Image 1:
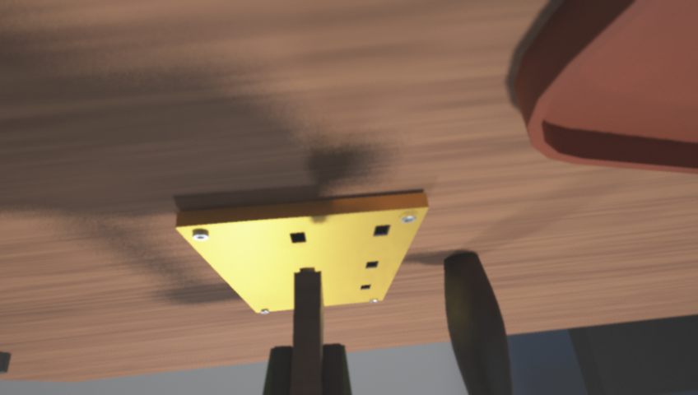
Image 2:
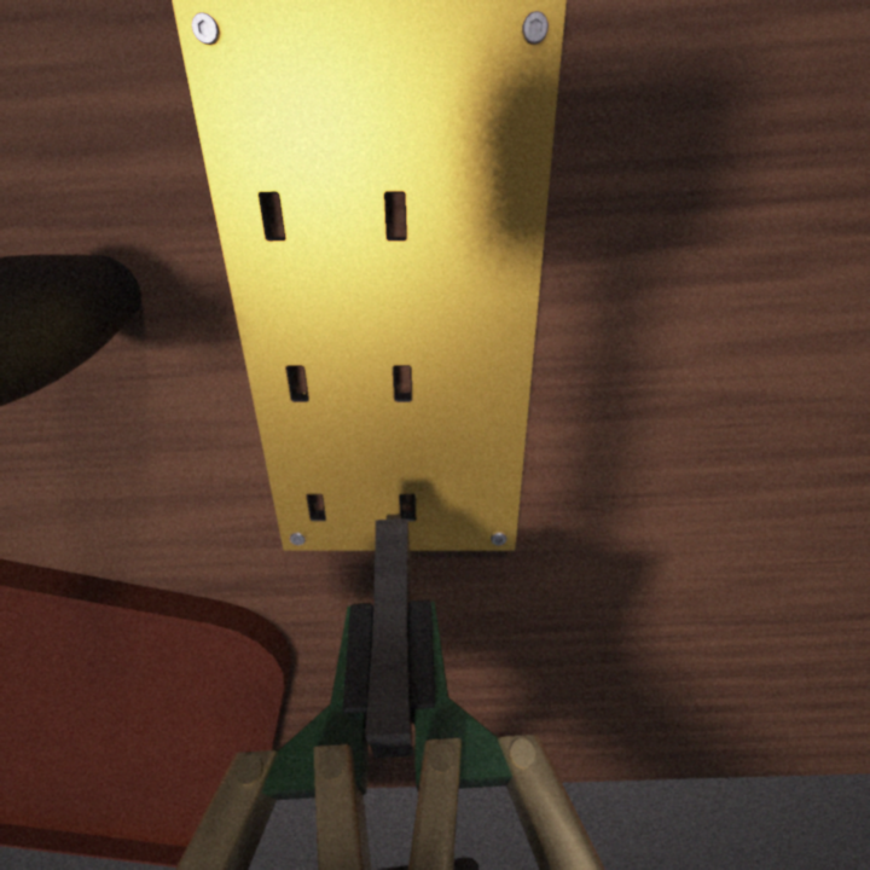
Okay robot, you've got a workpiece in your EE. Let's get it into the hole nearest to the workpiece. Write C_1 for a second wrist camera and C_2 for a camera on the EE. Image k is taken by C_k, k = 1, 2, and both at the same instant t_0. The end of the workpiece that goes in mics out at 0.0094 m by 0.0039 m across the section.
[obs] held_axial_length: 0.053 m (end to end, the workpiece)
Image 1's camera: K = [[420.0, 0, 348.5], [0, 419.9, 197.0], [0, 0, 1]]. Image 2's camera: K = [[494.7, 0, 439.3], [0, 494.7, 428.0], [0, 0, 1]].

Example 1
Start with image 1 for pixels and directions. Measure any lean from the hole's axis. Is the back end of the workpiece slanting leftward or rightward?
It slants leftward.
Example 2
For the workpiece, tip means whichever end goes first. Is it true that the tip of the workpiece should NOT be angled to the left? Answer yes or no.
no
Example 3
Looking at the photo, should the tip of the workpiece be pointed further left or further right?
It should be pointed further left.
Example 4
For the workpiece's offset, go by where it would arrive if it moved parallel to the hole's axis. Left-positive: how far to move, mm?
3 mm
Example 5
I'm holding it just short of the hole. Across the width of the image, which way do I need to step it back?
To the left.
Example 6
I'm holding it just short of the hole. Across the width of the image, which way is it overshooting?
To the right.
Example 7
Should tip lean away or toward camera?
toward
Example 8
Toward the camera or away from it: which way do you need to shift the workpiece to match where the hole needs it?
Toward
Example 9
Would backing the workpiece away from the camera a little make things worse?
Yes
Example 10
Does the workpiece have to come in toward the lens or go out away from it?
in
